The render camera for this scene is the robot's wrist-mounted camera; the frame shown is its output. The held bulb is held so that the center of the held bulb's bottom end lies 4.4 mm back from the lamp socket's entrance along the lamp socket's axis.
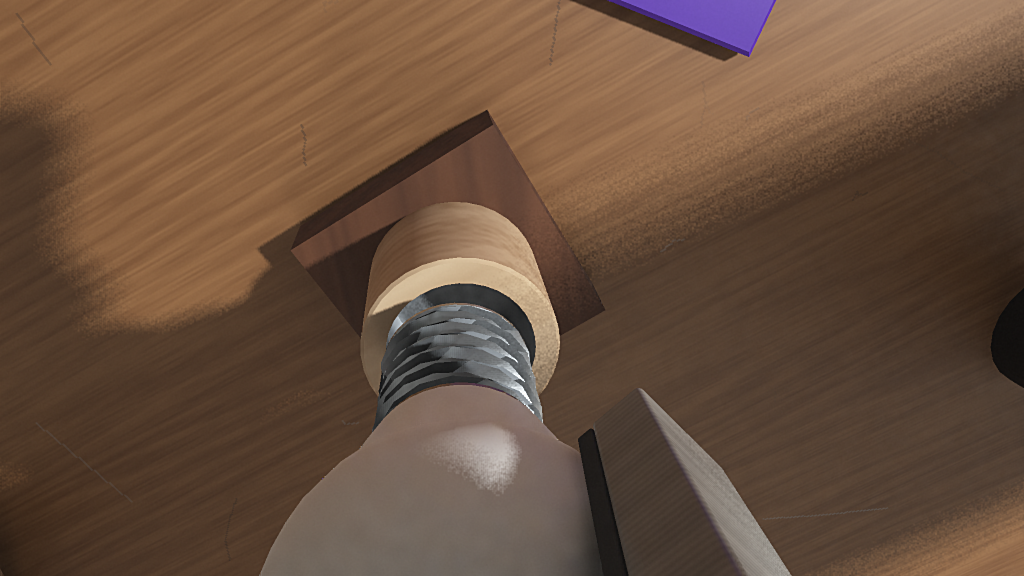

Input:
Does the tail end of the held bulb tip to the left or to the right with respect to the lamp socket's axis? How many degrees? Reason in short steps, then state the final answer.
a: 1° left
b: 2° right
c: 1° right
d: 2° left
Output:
Leading end at [456, 365]
20 mm back along its center line: [460, 483]
If it were straight, that would be at [466, 479]
The difference has a component of 6.4 px to the left
At about 11.21 px/mm, that's 6.4 / 11.21 = 0.6 mm
Its tail end leans asin(0.6 / 20) = 2° that way, so its leading end points to the right
=> d
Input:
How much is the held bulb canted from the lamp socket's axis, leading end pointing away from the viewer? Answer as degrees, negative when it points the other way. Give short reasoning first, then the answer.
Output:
If it were straight, the held bulb would be seen about 31° from end-on
It's seen about 32° from end-on
Its tail end leans 32 - 31 = 1° away from the viewer, so its leading end points toward the viewer
=> -1
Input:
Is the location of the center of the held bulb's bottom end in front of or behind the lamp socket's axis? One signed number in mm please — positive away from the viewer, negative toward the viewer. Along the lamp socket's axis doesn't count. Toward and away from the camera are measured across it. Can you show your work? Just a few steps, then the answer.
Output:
Leading end at [456, 365], lamp socket at [461, 351]
Gap along the axis ≈ 4.4 mm
Pushed straight in, it lands at [455, 346]
Its miss has a component of 5.7 px toward the viewer
Scale that way ≈ 7.38 px/mm
Offset = 5.7 / 7.38 = 0.8 mm
=> -0.8
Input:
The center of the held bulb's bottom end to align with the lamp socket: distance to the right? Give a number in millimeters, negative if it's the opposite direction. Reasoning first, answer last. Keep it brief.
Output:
Leading end at [456, 365], lamp socket at [461, 351]
Gap along the axis ≈ 4.4 mm
Pushed straight in, it lands at [455, 346]
Its miss has a component of 6.0 px to the left
Scale that way ≈ 8.48 px/mm
Offset = 6.0 / 8.48 = 0.7 mm
=> +0.7
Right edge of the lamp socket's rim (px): [535, 343]
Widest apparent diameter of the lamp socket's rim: 150 px
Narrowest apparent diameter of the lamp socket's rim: 129 px
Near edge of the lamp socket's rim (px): [455, 283]
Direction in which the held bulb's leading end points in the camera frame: [-0.07, -0.44, 0.89]
